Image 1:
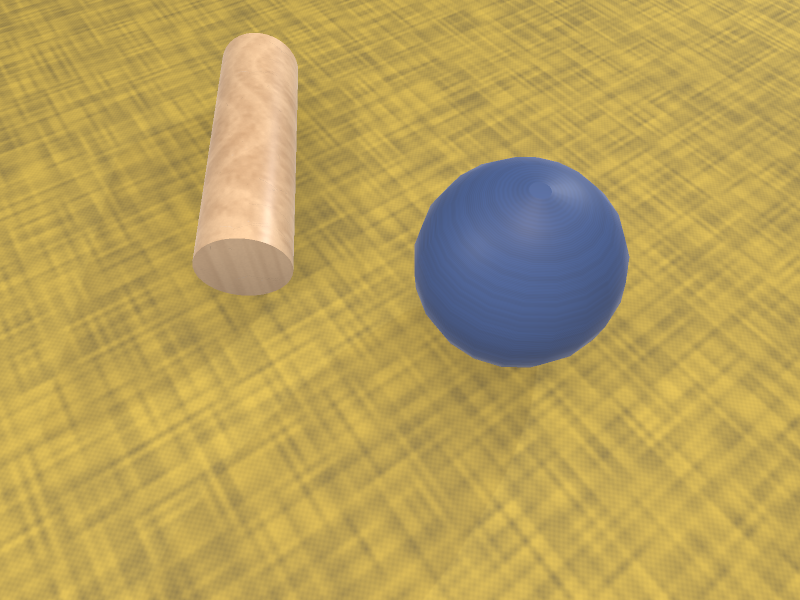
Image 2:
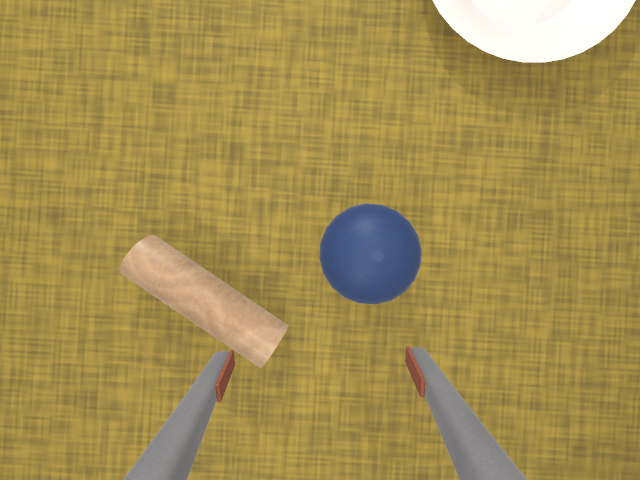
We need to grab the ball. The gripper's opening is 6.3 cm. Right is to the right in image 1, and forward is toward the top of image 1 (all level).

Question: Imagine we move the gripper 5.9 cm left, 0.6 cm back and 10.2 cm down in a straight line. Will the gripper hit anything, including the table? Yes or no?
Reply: No
